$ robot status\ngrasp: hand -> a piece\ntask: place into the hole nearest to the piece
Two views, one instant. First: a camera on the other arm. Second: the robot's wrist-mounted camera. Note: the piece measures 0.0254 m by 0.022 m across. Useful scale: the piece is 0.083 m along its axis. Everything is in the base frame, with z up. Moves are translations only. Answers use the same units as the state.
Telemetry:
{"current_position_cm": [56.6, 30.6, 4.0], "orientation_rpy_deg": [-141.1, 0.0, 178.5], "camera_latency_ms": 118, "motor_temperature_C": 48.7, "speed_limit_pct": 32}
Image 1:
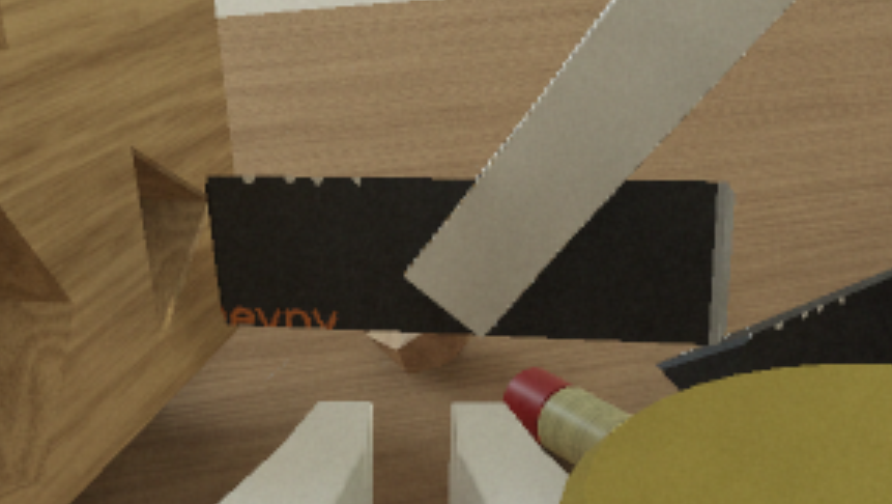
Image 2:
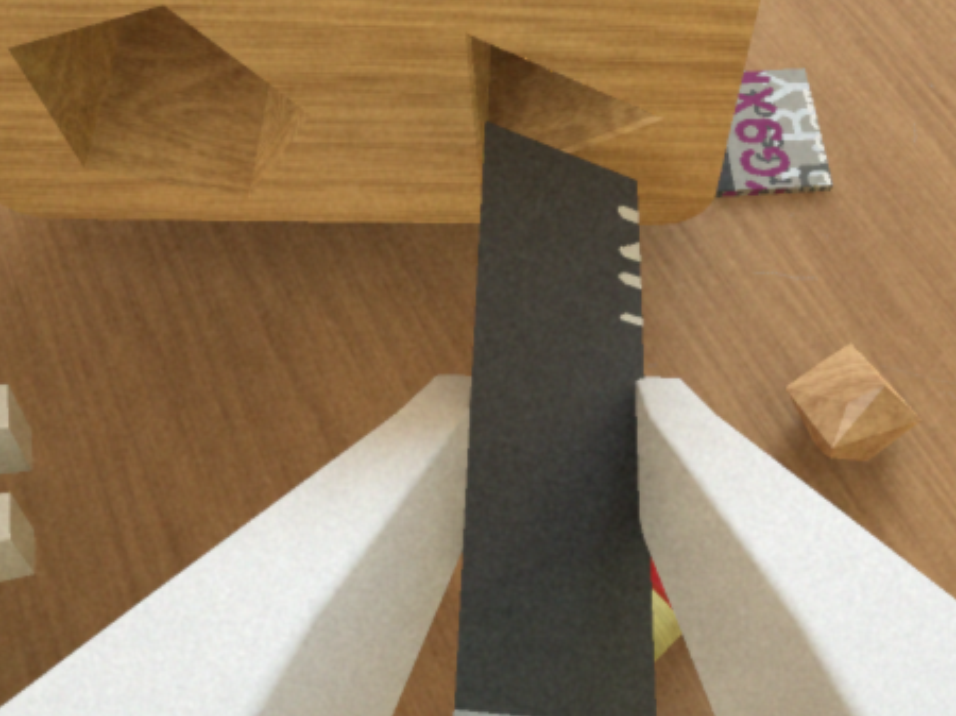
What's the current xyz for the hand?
[56.6, 30.6, 4.0]

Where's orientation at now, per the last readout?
[-141.1, 0.0, 178.5]
